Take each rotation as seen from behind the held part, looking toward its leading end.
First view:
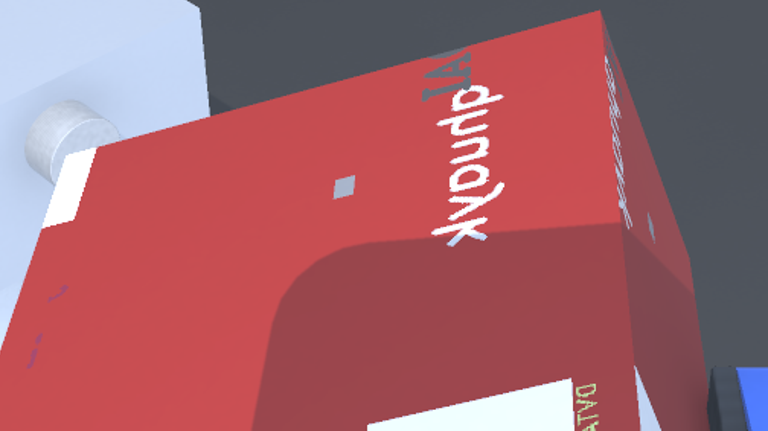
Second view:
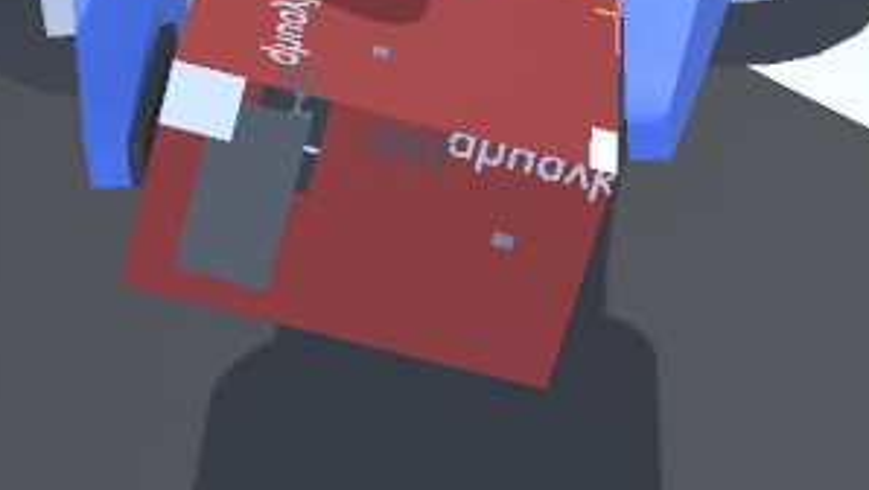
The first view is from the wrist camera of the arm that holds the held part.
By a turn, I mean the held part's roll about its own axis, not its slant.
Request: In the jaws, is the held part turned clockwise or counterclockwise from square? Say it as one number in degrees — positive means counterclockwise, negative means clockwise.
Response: 19
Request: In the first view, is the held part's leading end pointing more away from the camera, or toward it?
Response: Away
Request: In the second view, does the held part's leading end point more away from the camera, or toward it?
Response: Toward
